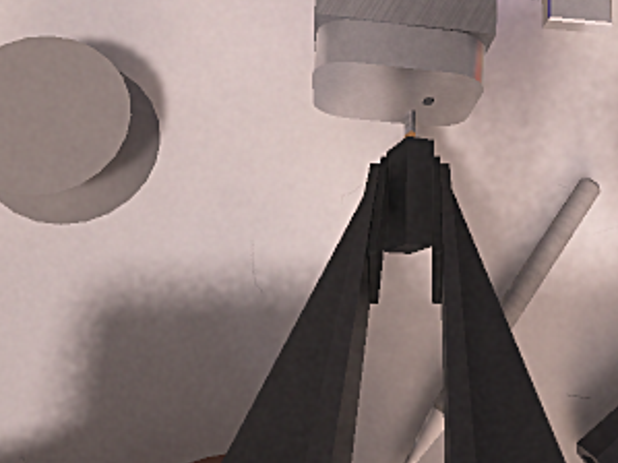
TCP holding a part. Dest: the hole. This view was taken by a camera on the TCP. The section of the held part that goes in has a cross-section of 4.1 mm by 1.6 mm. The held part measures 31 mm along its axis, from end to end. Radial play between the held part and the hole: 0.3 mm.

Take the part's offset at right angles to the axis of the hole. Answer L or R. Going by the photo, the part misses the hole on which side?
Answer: L

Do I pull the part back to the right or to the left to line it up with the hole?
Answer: right

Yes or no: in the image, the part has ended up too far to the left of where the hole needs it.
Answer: Yes

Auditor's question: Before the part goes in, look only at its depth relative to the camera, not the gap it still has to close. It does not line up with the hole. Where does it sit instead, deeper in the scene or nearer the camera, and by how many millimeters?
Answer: Deeper in the scene, 3 mm

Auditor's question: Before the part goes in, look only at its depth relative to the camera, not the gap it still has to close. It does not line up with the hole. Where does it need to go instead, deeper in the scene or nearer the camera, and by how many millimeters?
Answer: Nearer the camera, 3 mm

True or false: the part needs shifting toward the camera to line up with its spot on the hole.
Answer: True

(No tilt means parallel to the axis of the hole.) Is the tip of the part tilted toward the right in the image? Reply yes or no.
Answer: no

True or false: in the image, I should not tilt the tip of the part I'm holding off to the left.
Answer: True

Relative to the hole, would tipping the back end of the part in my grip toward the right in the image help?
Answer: No
